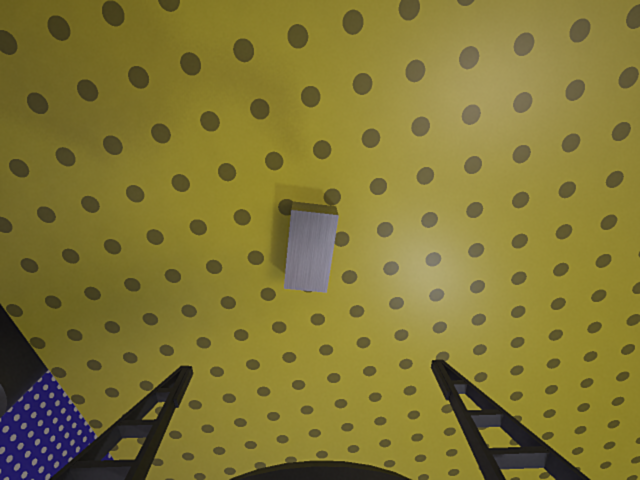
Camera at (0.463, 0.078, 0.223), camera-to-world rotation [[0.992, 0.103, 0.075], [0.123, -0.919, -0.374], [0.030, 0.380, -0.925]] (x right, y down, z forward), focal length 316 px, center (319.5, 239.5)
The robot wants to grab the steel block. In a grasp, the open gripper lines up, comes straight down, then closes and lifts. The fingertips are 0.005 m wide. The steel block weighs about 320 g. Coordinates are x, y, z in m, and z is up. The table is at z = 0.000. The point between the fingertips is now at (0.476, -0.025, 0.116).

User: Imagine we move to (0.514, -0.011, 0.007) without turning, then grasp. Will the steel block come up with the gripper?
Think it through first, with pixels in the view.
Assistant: Open fingertips: (294, 247) and (433, 245)
Their height above the table: 0.007 m
Way in: a finger hits the steel block at (292, 258).
Answer: No
